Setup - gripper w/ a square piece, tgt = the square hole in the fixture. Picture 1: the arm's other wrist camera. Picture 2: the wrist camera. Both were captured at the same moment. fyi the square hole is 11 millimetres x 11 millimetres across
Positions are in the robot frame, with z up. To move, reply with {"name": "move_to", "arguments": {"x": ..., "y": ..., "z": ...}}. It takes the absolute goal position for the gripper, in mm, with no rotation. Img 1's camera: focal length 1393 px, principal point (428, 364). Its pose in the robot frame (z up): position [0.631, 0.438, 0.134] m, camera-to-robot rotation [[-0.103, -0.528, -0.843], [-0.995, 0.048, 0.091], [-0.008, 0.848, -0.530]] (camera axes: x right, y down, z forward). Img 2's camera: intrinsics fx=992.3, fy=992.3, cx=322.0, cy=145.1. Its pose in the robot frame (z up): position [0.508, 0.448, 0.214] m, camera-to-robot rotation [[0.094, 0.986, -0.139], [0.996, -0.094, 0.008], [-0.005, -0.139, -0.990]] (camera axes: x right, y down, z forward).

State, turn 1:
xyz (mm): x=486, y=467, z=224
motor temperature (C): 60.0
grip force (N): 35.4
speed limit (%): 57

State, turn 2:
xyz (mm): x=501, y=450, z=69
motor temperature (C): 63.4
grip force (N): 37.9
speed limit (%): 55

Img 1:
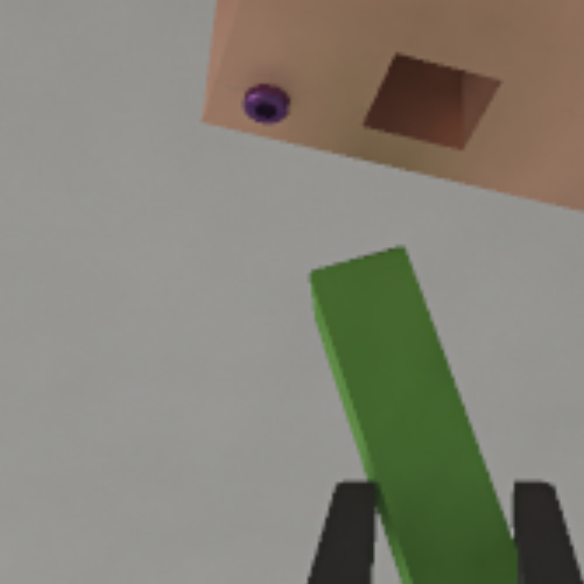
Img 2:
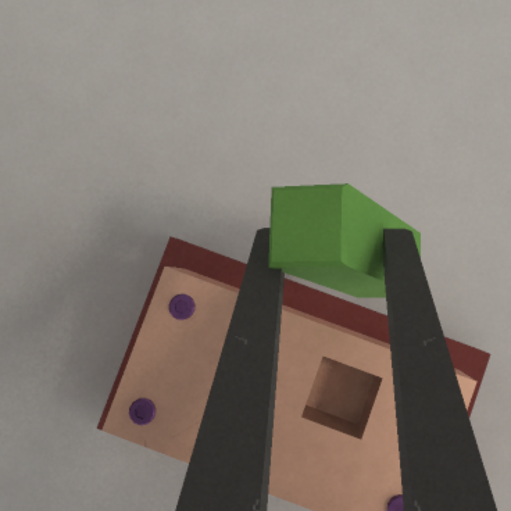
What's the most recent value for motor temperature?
63.4 C
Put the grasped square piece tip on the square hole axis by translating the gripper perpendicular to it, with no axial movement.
{"name": "move_to", "arguments": {"x": 523, "y": 440, "z": 69}}
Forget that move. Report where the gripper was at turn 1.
x=486, y=467, z=224
